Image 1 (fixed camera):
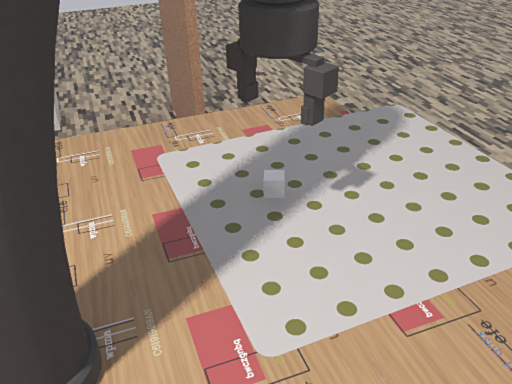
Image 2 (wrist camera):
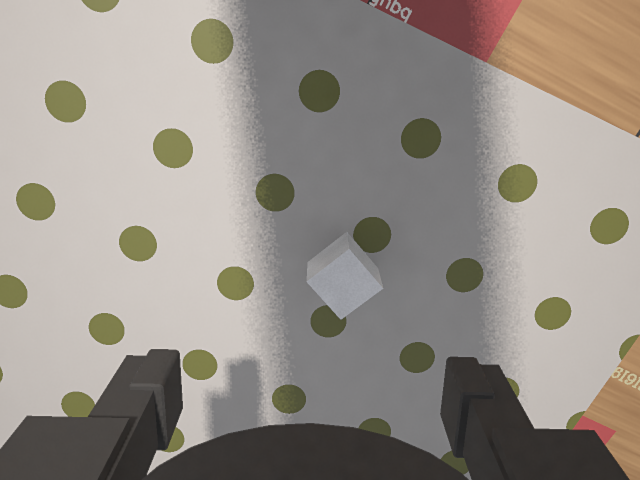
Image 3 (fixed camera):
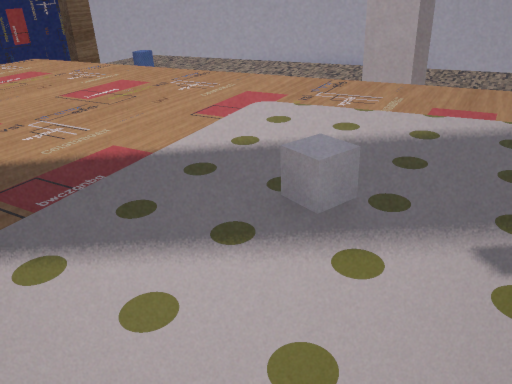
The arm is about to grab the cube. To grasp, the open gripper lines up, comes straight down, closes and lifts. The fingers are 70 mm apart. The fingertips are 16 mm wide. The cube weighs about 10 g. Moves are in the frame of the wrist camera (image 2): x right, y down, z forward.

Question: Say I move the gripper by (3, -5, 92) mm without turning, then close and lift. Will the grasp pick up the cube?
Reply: No.

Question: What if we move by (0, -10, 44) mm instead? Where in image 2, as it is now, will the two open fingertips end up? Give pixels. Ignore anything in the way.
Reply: (213, 318) and (415, 323)

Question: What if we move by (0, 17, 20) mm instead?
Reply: (198, 418) and (428, 424)

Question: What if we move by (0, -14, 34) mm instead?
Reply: (207, 310) and (420, 316)
